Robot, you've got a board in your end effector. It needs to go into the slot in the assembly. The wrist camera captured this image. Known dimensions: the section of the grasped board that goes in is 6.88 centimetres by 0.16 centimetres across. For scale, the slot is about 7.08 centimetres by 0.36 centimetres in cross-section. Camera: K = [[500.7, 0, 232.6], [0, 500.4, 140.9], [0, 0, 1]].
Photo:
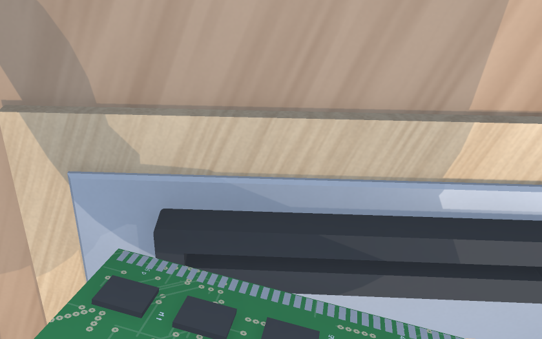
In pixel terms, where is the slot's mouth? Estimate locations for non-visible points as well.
(362, 267)
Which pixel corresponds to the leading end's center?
(289, 296)
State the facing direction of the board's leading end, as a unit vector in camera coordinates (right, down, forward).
[0.24, -0.28, 0.93]
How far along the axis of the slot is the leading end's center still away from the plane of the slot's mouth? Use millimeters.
8 mm
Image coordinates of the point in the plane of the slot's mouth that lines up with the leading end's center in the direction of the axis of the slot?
(288, 266)
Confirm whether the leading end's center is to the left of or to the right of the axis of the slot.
Left
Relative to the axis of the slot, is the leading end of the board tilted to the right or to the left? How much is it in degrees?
8 degrees right
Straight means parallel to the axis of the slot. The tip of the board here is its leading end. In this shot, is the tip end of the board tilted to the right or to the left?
It's tilted to the right.
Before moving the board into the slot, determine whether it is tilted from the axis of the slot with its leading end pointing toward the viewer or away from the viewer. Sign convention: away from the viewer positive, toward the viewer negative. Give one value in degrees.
12
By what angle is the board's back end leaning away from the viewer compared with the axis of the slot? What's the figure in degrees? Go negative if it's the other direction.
-12
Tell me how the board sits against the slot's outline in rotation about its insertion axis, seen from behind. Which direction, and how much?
Clockwise, 7 degrees
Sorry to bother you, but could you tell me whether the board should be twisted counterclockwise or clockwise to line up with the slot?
Counterclockwise
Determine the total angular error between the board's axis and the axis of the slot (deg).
14
